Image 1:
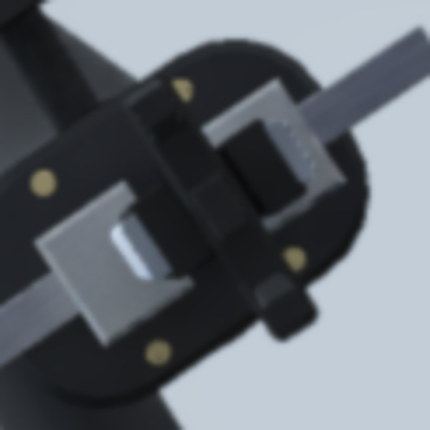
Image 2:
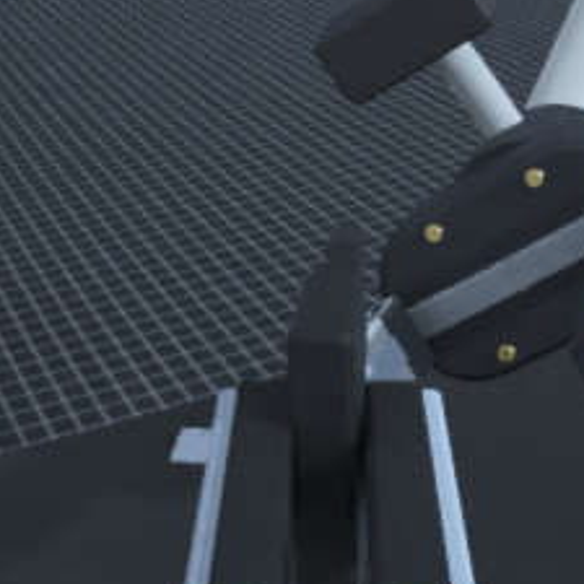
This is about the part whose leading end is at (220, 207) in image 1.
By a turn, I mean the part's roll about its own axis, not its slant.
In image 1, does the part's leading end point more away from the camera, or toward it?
Toward
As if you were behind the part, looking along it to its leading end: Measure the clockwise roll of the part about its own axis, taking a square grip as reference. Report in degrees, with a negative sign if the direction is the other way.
-1
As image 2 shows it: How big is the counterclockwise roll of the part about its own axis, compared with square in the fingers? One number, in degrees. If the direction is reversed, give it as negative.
+1
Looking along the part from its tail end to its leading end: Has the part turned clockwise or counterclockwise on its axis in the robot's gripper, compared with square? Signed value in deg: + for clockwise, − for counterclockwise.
-1
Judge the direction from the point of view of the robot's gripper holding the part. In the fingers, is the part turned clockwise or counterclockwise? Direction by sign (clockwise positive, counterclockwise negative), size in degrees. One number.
-1
